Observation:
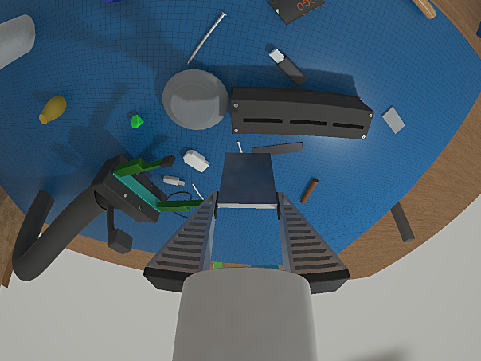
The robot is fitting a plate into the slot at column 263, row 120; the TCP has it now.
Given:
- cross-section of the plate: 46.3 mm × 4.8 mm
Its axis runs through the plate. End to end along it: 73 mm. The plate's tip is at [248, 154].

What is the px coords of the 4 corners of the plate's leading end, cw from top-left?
[225, 152], [270, 153], [269, 156], [226, 156]

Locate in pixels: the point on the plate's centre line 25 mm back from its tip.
[247, 168]

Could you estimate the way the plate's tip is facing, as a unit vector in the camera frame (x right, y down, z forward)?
[0.01, -0.65, 0.76]

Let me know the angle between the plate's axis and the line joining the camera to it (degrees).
33

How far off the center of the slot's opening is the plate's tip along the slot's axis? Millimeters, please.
Can't tell exactly at this size: roughly 30 to 55 mm. A closer look would help.

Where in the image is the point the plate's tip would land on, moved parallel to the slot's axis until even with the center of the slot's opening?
[247, 134]

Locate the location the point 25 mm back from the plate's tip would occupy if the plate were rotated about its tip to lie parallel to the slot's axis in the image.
[248, 169]

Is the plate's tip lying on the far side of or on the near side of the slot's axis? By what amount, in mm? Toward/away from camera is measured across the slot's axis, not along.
18 mm to the far side
